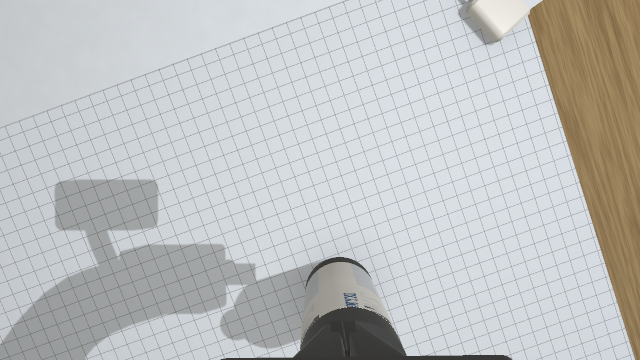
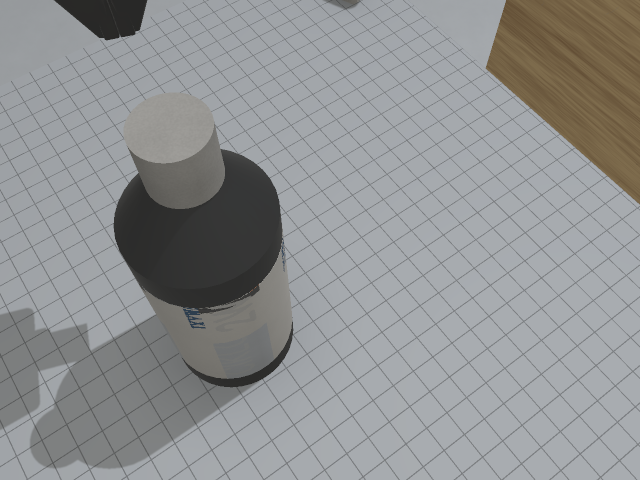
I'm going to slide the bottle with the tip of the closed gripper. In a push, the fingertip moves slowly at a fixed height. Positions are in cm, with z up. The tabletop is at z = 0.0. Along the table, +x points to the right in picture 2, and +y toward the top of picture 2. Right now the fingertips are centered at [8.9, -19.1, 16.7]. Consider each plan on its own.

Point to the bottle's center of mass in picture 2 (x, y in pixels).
[216, 272]

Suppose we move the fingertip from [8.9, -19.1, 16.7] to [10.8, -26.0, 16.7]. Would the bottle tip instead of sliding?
Yes.

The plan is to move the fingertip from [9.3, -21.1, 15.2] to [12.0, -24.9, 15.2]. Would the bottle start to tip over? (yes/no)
yes
